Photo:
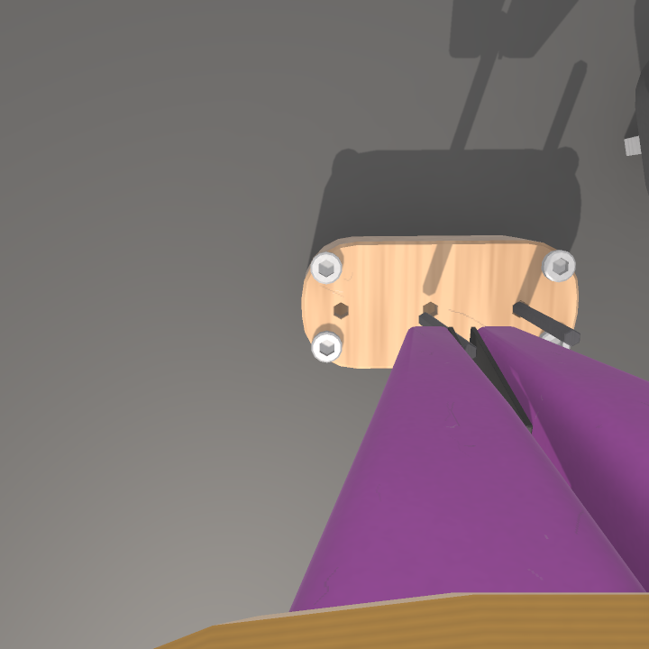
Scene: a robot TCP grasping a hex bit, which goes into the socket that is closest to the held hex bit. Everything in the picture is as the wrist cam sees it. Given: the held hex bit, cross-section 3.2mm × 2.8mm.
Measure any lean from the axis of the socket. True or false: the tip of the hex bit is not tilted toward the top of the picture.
True
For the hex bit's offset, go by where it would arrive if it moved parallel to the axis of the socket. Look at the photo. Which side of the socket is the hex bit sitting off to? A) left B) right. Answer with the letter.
A
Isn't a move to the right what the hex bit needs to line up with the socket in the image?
Yes
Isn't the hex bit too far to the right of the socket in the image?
No
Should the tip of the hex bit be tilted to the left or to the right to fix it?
The tip should be tilted to the right.
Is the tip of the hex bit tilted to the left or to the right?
The tip is tilted to the left.
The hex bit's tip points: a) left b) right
a
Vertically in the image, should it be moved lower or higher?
Higher
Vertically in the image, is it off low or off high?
Low
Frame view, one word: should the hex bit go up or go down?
up
